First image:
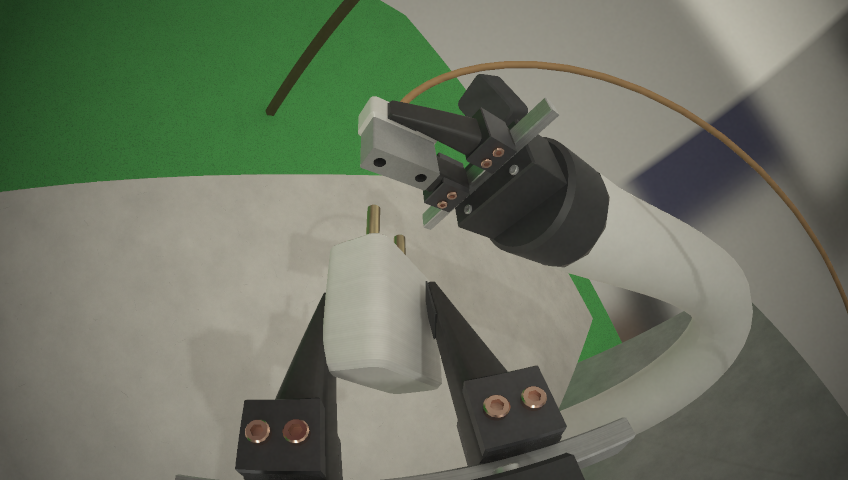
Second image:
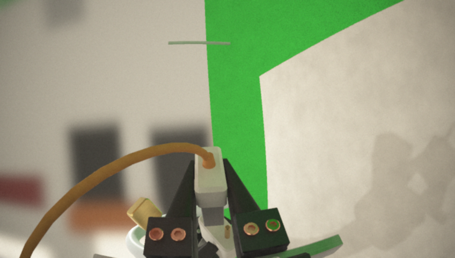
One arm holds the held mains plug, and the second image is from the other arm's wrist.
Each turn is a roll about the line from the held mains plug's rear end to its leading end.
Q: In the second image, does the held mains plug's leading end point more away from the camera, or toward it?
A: toward
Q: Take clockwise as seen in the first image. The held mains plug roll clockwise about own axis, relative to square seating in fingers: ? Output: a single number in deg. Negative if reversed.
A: -27
